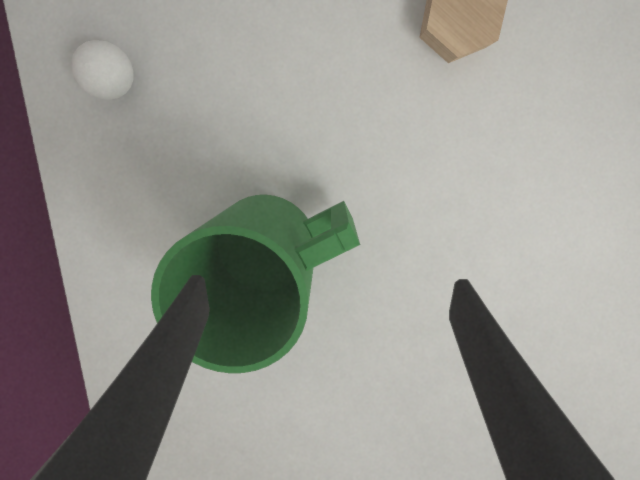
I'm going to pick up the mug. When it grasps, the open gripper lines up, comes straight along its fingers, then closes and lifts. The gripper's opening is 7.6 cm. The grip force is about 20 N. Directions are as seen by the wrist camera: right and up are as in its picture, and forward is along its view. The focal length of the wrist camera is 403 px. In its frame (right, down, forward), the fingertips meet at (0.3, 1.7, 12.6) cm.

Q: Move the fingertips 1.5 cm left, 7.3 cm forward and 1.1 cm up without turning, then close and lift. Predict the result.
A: It's held firmly, and lifts cleanly.

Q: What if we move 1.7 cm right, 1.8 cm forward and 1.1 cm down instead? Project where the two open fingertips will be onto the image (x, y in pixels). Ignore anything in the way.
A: (267, 318) and (481, 322)

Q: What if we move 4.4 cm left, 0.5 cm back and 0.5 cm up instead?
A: (56, 279) and (310, 283)

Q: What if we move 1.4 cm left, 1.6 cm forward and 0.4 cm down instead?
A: (180, 300) and (396, 304)

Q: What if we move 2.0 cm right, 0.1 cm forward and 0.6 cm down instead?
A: (272, 312) and (516, 316)
